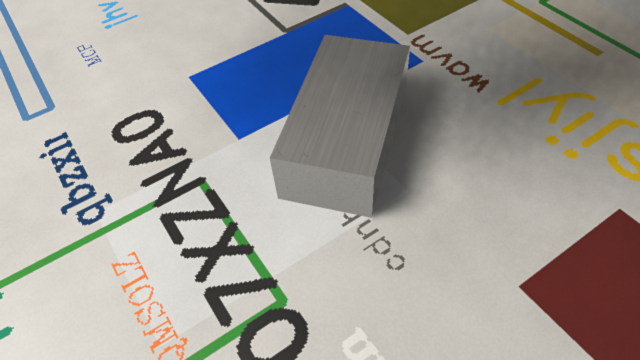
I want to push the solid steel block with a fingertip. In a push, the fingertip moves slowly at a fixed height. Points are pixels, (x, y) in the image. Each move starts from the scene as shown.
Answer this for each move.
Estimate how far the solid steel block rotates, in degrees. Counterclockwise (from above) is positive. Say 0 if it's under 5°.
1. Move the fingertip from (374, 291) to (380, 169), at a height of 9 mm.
12
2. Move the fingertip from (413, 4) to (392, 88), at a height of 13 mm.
-10
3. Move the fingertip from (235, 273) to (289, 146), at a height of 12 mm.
-14
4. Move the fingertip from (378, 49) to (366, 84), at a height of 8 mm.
0
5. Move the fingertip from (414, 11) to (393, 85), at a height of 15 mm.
-10
